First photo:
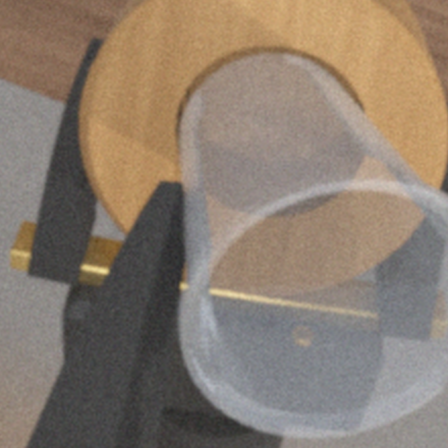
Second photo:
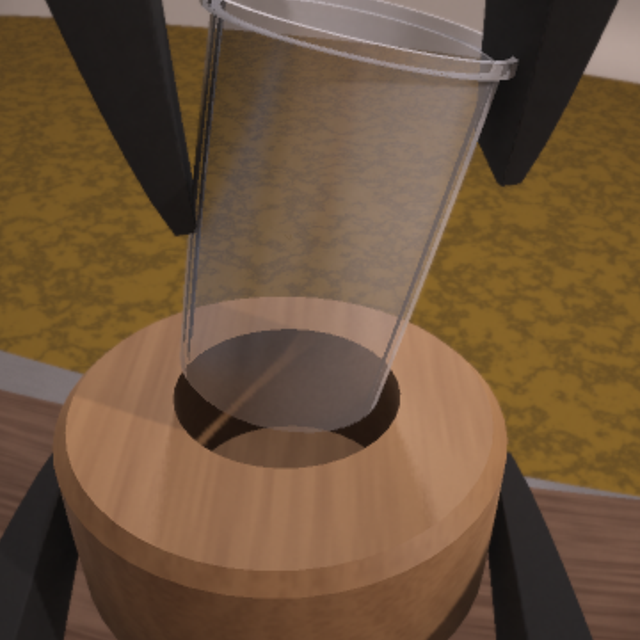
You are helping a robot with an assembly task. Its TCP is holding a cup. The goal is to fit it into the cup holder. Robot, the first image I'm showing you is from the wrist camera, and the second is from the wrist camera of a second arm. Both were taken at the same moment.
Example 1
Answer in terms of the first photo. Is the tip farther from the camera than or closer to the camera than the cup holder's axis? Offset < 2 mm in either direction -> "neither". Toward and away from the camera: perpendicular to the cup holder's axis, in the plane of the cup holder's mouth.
neither

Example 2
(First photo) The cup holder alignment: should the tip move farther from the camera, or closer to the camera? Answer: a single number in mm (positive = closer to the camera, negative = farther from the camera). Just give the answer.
-2

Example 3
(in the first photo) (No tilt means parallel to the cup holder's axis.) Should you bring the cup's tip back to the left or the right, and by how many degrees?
The right, 12°

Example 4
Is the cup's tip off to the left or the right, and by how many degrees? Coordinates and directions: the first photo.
The left, 12°

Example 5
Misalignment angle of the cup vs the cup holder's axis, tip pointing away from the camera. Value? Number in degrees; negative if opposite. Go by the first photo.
1
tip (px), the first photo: (267, 135)
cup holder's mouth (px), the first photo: (271, 135)
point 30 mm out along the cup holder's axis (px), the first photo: (266, 229)
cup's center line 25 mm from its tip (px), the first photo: (297, 210)
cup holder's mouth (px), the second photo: (286, 391)
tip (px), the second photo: (281, 367)
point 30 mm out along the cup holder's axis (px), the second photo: (283, 205)
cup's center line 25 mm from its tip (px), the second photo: (316, 213)
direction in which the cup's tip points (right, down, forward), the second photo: [-0.23, 0.89, 0.40]
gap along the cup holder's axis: 3 mm
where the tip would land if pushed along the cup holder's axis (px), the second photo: (281, 385)
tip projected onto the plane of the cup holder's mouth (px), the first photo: (268, 127)

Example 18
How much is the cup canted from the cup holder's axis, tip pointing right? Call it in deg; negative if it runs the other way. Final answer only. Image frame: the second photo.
-12

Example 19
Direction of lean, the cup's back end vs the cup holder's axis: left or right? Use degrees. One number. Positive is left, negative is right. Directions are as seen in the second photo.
-12

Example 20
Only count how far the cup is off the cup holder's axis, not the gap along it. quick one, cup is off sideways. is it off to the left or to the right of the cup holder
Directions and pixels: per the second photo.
to the left

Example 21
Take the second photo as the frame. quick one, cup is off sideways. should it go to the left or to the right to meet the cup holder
to the right

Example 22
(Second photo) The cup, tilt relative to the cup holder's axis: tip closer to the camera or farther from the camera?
closer

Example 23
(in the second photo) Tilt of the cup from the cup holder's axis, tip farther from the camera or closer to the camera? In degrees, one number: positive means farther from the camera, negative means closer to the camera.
-2
